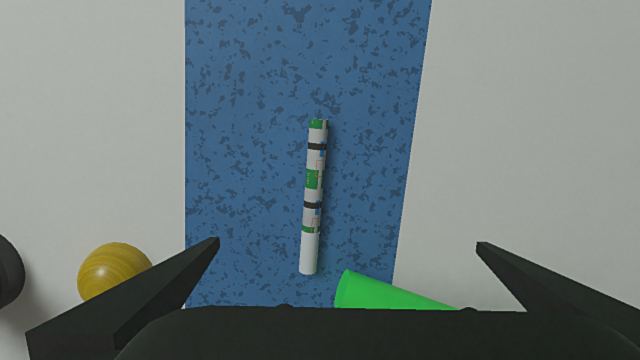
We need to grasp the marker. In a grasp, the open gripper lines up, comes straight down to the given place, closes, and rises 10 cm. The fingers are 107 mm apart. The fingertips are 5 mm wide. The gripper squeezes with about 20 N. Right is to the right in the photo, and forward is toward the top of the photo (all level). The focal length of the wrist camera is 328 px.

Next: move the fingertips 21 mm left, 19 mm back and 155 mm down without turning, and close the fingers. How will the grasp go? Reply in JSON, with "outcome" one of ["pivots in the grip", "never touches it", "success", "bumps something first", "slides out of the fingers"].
{"outcome": "success"}

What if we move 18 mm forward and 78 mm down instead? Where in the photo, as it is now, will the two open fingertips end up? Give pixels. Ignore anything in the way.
(256, 168) and (423, 171)

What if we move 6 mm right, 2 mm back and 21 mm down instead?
(246, 228) and (468, 232)

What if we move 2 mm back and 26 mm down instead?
(236, 226) and (452, 229)

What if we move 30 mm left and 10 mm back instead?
(150, 264) and (401, 268)

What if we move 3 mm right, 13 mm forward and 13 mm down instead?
(234, 203) and (473, 207)

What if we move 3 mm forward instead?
(219, 234) and (476, 239)
